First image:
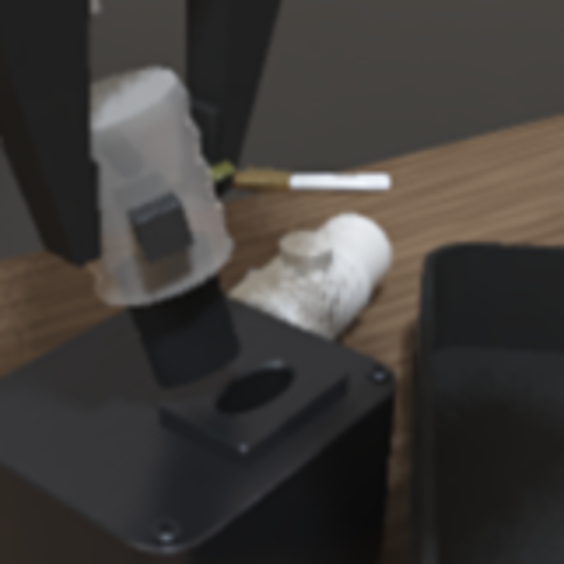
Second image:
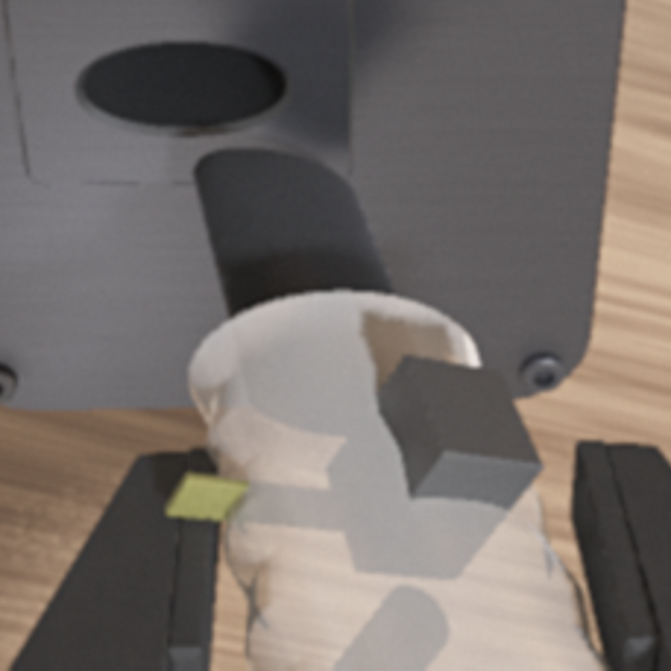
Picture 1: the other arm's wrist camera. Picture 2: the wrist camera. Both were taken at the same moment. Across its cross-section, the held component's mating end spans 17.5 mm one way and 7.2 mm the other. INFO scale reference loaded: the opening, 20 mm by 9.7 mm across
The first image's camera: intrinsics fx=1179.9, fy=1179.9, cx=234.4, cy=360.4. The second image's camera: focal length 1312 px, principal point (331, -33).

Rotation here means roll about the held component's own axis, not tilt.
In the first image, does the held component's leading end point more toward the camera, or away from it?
away

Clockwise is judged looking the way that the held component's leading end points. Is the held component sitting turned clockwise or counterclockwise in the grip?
clockwise

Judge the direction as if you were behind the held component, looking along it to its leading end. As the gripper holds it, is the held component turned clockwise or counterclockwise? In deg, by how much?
clockwise, 29°

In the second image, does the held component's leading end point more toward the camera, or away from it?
away
